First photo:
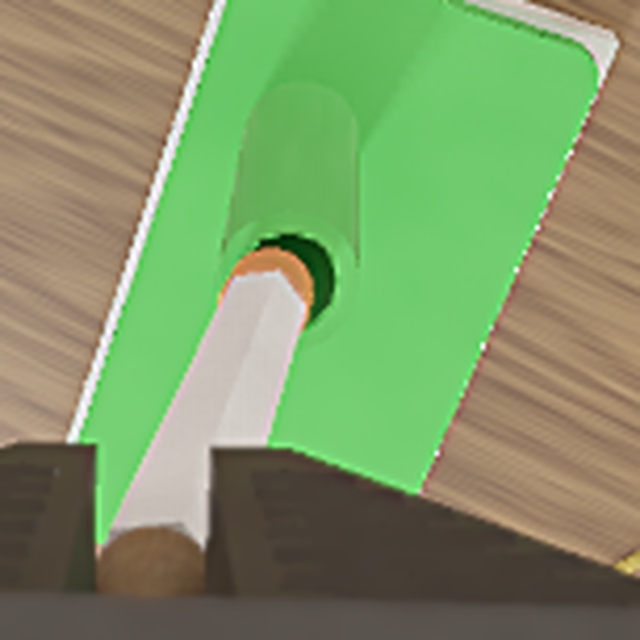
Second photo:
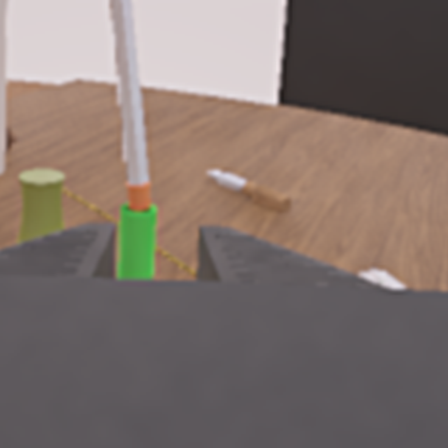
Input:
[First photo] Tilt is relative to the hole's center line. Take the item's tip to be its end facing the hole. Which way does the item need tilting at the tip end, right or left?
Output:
Left
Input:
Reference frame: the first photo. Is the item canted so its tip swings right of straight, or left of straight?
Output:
Right
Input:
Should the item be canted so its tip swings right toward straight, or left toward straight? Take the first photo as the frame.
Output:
Left
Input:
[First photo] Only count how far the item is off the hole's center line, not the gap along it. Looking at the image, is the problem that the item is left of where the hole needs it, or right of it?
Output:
It's left of it.
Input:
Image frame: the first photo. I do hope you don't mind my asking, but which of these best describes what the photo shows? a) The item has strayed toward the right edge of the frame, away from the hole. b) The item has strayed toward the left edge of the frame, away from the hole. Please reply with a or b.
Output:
b
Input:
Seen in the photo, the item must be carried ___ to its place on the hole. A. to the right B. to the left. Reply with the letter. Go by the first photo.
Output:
A
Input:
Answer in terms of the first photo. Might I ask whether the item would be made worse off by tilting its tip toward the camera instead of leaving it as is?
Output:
No
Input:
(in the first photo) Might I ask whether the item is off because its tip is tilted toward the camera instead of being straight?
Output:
No
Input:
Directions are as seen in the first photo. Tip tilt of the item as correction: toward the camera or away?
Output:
As correction, the tip should be tilted 7° toward the camera.
